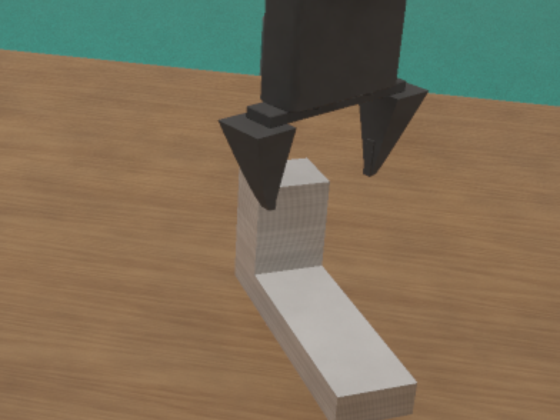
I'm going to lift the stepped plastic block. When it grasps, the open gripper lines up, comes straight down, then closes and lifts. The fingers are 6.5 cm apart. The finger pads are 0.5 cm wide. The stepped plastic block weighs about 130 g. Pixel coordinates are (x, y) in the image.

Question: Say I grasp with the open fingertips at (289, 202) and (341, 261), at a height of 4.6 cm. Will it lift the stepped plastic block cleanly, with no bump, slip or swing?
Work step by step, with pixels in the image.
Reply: Way in: a finger hits the stepped plastic block at (294, 167).
Answer: No
